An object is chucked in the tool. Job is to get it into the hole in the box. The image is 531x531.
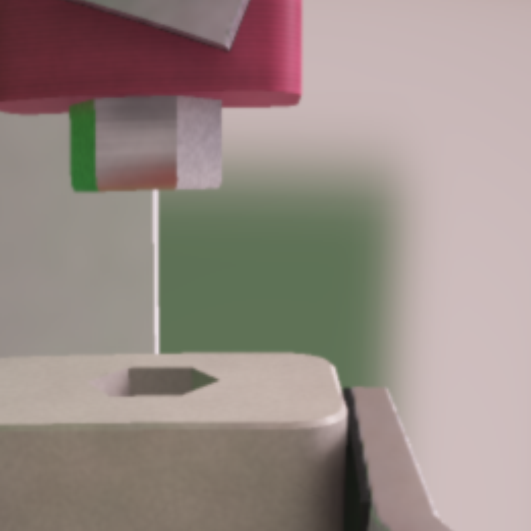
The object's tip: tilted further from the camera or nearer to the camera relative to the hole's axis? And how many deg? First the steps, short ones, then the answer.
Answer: If it were straight, the object would be seen about 88° from end-on
It's seen about 89° from end-on
Its back end leans 89 - 88 = 1° further from the camera, so its tip points nearer to the camera
Final answer: 1° nearer
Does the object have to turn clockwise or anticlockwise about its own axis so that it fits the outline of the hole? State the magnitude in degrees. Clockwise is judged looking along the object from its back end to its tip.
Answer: 0°
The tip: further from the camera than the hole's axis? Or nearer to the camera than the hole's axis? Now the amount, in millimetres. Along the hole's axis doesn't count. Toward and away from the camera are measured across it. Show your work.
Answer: Tip at x=145, y=189, hole at x=153, y=380
Gap along the axis ≈ 23.8 mm
Pushed straight in, it lands at x=152, y=418
Its miss has a component of 37.7 px nearer to the camera
Scale that way ≈ 2.3 px/mm
Offset = 37.7 / 2.3 = 16.4 mm
Final answer: 16.4 mm nearer
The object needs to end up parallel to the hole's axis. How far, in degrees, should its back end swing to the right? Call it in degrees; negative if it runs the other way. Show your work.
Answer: Tip at x=145, y=189
10 mm back along its center line: x=144, y=90
If it were straight, that would be at x=144, y=90
The difference has a component of 0.7 px to the right
At about 10.24 px/mm, that's 0.7 / 10.24 = 0.1 mm
Its back end leans asin(0.1 / 10) = 1° that way, so its tip points to the left
Final answer: -1
